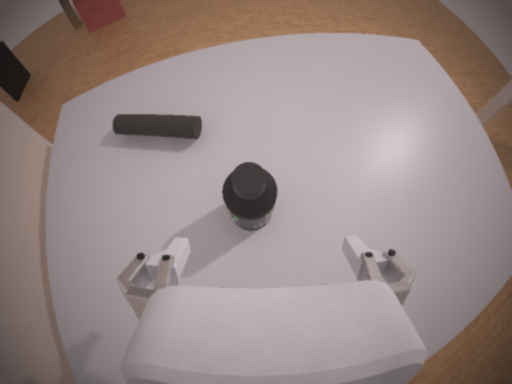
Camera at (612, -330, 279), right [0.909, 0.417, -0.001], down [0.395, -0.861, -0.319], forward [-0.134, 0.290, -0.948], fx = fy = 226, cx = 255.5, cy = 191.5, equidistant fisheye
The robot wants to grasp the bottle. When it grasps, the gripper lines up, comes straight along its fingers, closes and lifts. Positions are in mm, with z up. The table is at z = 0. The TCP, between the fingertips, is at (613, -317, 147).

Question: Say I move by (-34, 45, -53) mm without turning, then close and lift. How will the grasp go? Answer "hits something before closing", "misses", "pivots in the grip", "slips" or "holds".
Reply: holds

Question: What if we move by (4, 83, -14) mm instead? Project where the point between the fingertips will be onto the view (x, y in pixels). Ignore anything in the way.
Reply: (314, 147)

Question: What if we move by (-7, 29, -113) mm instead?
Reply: (267, 228)

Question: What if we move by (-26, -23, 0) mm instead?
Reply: (210, 262)

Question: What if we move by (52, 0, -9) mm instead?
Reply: (340, 278)
